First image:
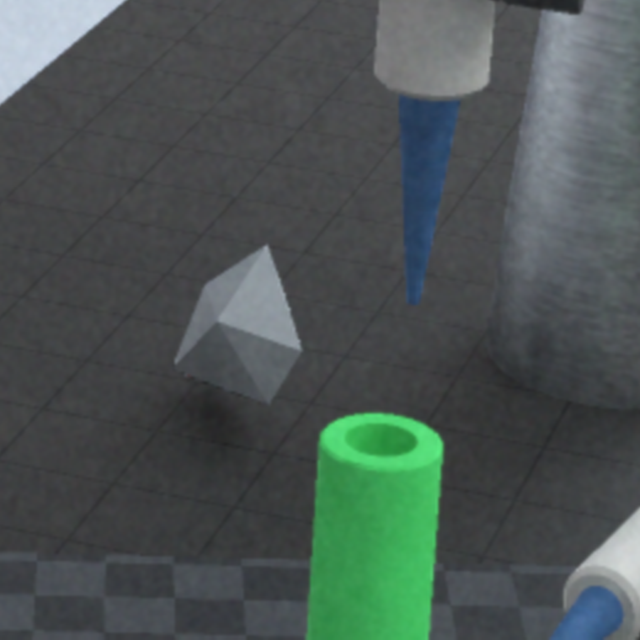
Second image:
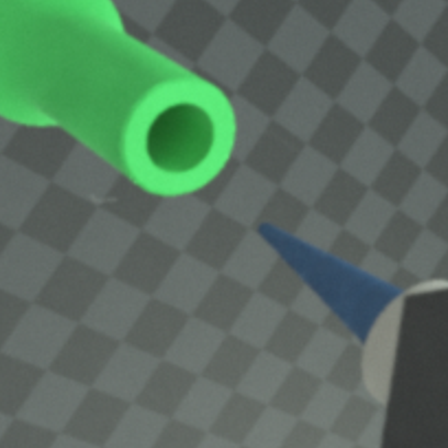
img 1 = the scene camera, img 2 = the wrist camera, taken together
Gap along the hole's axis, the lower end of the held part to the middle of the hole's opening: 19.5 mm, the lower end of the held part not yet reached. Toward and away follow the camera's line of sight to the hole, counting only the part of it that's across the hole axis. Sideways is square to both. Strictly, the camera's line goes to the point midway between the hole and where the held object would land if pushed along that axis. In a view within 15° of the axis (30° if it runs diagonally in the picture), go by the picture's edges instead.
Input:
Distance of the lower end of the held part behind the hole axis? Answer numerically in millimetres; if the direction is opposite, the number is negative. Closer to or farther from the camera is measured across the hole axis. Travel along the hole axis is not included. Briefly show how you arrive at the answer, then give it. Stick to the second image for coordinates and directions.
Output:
The second image: tip at (263, 228), hole at (180, 138)
The first image: tip at (413, 302), hole at (381, 439)
Let g be the gap along the axis, d the offset away from the second image's camera, and s the offset downward in the second image
s ≈ 3.2 mm
In the second image it looks 12.8 mm out along the axis: 0.56 g + 0.83 d - 0.02 s = 12.8
In the first image it looks 16.2 mm out along the axis: 0.9 g + 0.03 d - 0.44 s = 16.2
Solving: g = 19.5 mm, d = 2.4 mm
=> 2.4
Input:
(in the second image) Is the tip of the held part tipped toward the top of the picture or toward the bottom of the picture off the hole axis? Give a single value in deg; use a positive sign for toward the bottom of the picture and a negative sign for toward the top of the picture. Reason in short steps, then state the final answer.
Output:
Tip at (263, 228)
20 mm back along its center line: (366, 304)
If it were straight, that would be at (367, 301)
The difference has a component of 2.9 px toward the bottom of the picture
At about 9.9 px/mm, that's 2.9 / 9.9 = 0.3 mm
Its back end leans asin(0.3 / 20) = 1° that way, so its tip points toward the top of the picture
=> -1
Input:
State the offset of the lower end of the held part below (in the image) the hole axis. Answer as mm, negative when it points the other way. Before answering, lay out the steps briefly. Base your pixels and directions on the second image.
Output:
Tip at (263, 228), hole at (180, 138)
Gap along the axis ≈ 19.5 mm
Pushed straight in, it lands at (179, 169)
Its miss has a component of 26.1 px toward the bottom of the picture
Scale that way ≈ 8.29 px/mm
Offset = 26.1 / 8.29 = 3.1 mm
=> 3.1
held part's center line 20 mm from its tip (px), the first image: (425, 145)
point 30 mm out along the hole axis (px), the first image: (397, 208)
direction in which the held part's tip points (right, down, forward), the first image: [-0.07, 0.97, 0.25]
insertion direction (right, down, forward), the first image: [-0.06, 0.97, 0.24]
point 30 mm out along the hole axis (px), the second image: (318, 231)
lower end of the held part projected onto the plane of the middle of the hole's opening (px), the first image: (402, 452)
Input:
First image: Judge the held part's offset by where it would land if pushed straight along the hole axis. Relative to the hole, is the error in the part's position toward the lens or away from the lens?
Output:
Toward the lens
